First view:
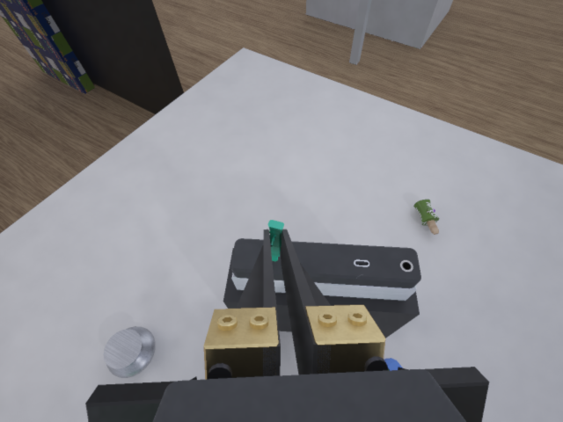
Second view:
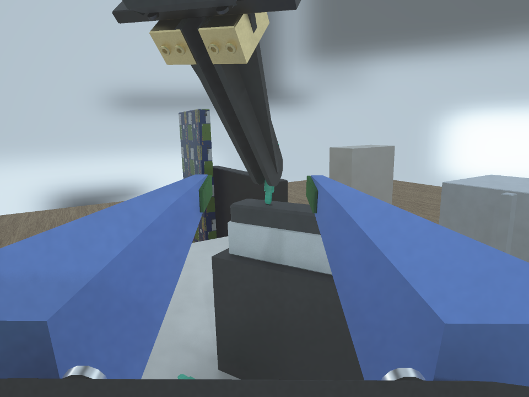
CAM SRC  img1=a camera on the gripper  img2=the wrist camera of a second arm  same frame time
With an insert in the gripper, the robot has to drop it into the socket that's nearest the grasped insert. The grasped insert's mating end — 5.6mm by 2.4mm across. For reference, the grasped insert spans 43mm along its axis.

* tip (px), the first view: (273, 259)
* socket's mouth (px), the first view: (273, 258)
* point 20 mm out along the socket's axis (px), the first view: (272, 245)
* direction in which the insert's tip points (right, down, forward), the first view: [-0.07, 0.59, 0.81]
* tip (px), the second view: (267, 203)
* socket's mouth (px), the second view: (269, 204)
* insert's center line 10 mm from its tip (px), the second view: (269, 189)
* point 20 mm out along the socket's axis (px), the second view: (268, 177)
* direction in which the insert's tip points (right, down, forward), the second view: [-0.08, 0.98, 0.17]
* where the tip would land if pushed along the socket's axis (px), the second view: (267, 205)
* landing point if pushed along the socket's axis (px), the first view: (273, 260)
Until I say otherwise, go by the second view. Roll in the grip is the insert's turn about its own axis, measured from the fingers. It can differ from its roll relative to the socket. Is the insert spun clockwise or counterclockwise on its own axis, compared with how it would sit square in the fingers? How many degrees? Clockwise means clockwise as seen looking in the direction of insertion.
Can't tell exactly from this view: probably between 27° clockwise and 4° counterclockwise. I'd look again from closer, or from another side.
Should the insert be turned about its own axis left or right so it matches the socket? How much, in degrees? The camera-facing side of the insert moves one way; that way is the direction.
Unclear from this view: somewhere between 10° left and 22° right. I'd look again from closer, or from another side.
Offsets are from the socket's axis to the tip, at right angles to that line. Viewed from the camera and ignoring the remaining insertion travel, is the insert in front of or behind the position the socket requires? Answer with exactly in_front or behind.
in_front
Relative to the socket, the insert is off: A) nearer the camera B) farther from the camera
A
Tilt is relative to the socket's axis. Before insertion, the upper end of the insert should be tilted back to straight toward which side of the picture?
Left
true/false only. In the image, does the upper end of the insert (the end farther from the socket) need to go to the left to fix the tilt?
true
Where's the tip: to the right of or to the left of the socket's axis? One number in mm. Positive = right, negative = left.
-1
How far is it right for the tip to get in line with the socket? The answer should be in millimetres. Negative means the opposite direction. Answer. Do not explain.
+1
